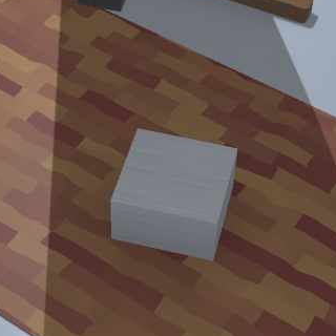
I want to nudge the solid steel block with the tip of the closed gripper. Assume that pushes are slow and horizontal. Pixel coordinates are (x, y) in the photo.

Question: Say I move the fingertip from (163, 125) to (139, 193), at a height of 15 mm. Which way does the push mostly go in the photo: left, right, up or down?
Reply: down

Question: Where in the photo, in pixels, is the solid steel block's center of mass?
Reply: (174, 193)

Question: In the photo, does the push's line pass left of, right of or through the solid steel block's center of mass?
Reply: Left of it

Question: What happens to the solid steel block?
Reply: It slides, and turns counterclockwise by about 25° (seen from above).
